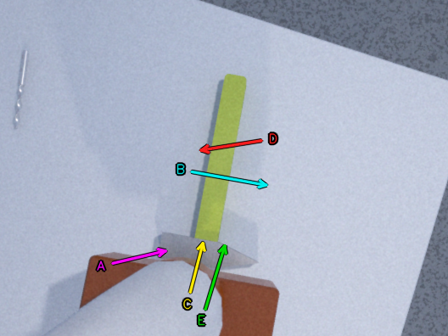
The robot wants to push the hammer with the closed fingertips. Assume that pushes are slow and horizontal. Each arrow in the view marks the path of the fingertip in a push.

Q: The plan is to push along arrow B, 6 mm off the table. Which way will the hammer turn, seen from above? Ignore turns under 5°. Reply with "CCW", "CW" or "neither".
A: CW
